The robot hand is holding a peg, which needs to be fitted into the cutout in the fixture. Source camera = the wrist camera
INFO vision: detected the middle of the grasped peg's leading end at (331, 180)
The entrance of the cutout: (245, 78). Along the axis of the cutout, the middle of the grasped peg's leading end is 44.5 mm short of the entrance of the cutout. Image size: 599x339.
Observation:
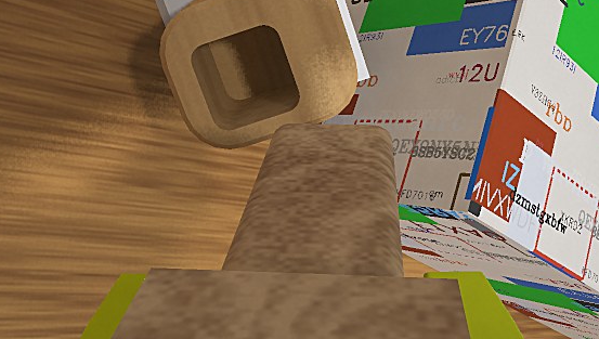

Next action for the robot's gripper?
Tilt the peg's back end 4.8 degrees right and 2.0 degrees up in the image, pivoting on its tip. Twist it 18.3 degrees counterclockwise, as seen from its back end. Move the peg 1.75 cm left and 0.65 cm up in the image. Then slide it straight in.
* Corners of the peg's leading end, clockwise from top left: (271, 122), (393, 125), (390, 236), (274, 232)
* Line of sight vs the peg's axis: 23.4 degrees
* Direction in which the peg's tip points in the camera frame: [0.08, -0.26, 0.96]
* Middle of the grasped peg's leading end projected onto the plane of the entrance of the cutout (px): (325, 107)
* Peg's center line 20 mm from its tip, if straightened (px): (336, 235)
